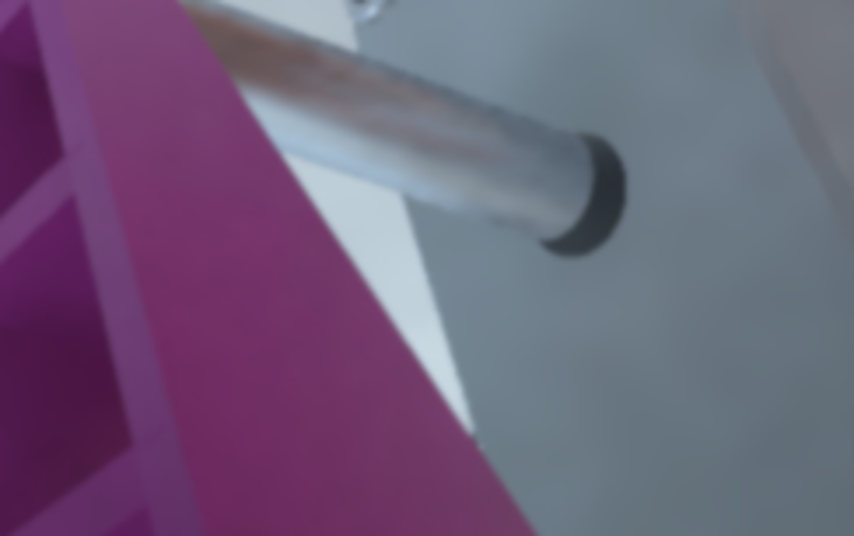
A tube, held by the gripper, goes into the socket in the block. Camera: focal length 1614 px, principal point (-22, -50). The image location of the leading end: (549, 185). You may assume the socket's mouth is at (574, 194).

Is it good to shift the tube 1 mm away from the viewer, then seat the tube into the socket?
Not yet. That move goes the wrong way. Swing the tube's back end 3 degrees toward the bottom of the picture and 5 degrees toward the viewer, pivoting on its leading end. Shift the tube 1 mm toward the viewer. Then guide it straight in.
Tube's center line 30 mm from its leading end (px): (239, 73)
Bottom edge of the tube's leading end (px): (532, 239)
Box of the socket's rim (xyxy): [524, 132, 627, 257]
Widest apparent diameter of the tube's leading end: 112 px
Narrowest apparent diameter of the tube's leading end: 80 px
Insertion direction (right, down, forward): [0.86, 0.27, 0.44]
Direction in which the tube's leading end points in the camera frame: [0.88, 0.32, 0.36]
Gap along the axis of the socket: 2 mm
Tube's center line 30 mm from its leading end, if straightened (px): (252, 98)
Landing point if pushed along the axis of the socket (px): (568, 191)
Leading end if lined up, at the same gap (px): (555, 188)
